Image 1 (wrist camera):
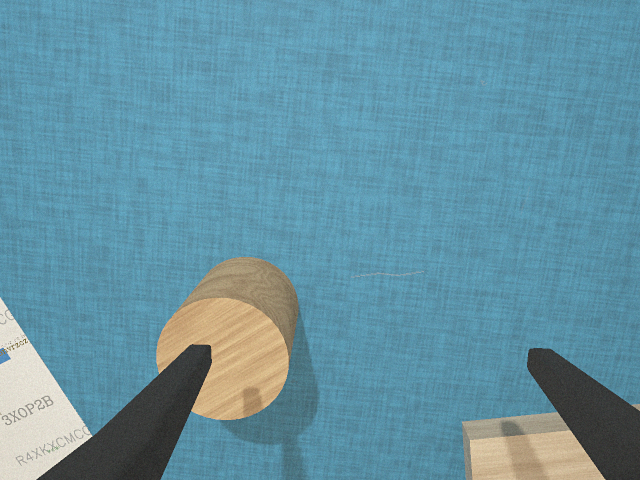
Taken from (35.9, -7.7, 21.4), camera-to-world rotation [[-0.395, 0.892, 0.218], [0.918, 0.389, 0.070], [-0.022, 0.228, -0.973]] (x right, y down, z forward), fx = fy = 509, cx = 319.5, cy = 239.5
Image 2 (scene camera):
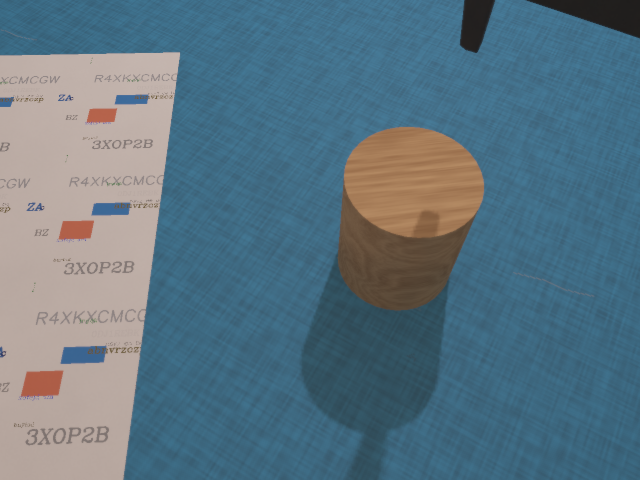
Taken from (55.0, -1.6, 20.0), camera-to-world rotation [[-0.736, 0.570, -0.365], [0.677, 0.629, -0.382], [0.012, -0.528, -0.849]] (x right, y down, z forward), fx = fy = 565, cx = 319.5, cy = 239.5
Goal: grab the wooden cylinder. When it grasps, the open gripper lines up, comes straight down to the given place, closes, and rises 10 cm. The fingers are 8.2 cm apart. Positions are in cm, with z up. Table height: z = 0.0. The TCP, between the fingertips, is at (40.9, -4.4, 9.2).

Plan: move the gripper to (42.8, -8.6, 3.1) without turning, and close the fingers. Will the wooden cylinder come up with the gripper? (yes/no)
no

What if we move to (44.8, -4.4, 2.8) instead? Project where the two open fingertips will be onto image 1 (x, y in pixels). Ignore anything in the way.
(214, 364) and (420, 367)

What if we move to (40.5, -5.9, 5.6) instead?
(199, 275) and (451, 278)

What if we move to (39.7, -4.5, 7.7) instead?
(236, 292) and (527, 295)
